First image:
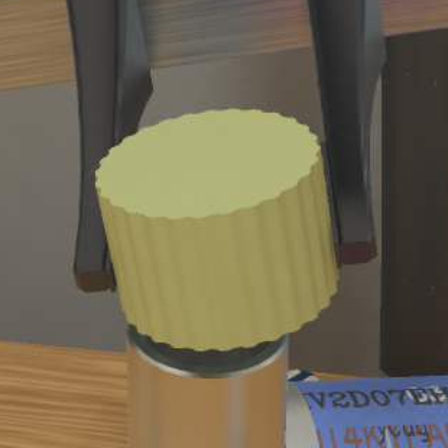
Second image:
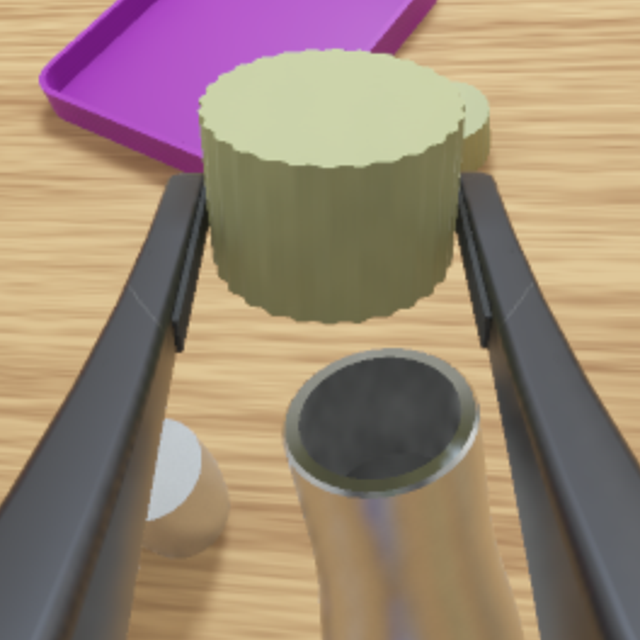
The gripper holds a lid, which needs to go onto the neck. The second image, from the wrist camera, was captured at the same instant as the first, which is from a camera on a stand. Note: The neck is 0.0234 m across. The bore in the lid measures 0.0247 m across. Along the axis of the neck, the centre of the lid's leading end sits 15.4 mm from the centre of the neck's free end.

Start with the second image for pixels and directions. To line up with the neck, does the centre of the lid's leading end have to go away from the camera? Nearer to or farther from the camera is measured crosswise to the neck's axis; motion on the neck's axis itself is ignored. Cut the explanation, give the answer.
No
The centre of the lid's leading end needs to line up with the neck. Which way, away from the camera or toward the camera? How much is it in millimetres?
Toward, 13.0 mm
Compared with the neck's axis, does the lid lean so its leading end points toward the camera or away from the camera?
Away
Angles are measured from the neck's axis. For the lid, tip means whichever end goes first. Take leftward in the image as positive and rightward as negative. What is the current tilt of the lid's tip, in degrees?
9°
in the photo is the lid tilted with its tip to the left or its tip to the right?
left
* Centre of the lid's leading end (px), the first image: [228, 286]
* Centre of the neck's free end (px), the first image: [207, 326]
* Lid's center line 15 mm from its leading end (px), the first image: [210, 188]
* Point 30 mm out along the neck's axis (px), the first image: [208, 144]
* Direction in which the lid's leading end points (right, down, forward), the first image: [0.22, 0.89, 0.40]
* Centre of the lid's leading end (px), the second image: [333, 246]
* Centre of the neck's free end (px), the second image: [379, 413]
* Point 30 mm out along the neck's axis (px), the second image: [337, 196]
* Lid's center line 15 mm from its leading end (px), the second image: [332, 135]
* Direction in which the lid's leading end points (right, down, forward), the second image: [-0.02, 0.84, 0.55]
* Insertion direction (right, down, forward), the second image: [0.15, 0.83, 0.54]
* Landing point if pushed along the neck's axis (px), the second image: [353, 343]
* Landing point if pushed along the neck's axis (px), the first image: [226, 381]
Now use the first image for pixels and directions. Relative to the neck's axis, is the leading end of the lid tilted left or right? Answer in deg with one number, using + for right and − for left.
9
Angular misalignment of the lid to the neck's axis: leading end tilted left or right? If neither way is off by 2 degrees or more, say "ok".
Right
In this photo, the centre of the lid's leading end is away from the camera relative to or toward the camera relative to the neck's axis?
Toward
